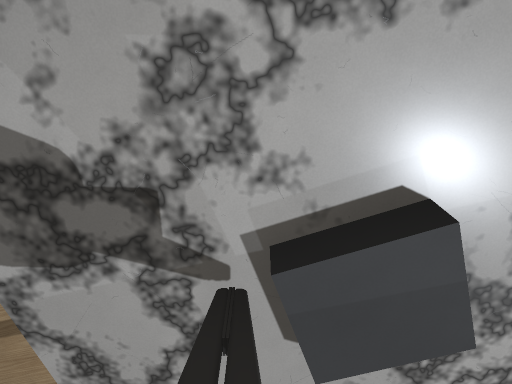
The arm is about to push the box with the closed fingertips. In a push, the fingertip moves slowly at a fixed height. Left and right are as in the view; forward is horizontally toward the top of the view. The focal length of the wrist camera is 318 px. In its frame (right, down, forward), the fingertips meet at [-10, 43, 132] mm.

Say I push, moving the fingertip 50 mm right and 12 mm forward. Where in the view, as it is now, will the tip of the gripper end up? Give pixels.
[357, 272]

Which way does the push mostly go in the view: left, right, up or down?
right

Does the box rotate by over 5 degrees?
Yes.
